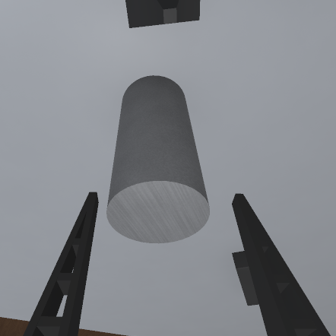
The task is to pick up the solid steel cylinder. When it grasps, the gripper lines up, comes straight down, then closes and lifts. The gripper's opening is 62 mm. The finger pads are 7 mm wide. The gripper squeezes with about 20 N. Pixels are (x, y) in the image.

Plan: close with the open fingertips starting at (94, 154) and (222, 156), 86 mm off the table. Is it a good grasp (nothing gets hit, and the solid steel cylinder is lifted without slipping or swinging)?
No
